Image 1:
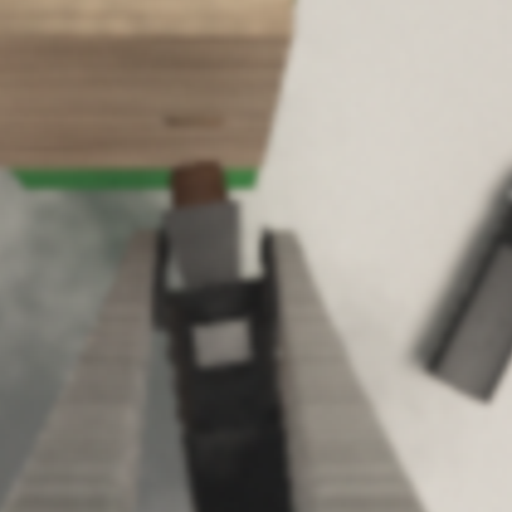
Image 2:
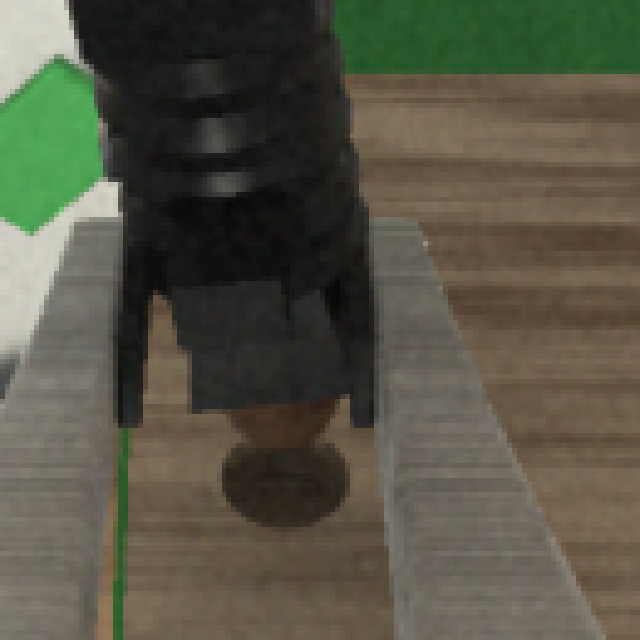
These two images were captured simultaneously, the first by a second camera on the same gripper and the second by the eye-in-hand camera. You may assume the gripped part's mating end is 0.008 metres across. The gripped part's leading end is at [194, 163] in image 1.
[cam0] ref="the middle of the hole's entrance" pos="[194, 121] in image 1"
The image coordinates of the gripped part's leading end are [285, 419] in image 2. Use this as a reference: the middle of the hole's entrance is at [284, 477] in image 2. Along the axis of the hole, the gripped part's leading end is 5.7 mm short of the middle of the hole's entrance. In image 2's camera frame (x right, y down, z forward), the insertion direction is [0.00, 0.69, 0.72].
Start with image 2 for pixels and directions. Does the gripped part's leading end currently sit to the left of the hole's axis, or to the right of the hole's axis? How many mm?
0.0 mm
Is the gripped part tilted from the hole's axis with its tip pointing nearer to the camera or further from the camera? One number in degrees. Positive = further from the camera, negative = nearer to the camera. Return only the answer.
-6
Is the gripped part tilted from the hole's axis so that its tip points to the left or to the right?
Right
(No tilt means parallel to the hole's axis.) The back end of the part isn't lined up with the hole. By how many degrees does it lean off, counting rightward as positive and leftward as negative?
-9°
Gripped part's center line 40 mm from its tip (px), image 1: [238, 449]
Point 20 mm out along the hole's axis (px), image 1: [194, 266]
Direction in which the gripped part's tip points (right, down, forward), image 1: [-0.15, -0.99, -0.01]
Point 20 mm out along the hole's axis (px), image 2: [287, 283]
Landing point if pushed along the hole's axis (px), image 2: [285, 471]
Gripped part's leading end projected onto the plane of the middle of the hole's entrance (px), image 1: [194, 122]
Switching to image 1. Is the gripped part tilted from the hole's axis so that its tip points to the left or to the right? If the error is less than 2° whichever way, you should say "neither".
Left
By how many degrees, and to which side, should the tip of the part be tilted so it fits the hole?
9° to the right
